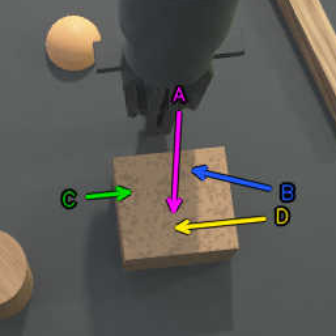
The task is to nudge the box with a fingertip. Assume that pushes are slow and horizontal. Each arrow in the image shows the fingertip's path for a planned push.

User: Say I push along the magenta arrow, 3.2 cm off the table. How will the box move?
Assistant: It slides along with almost no turn.
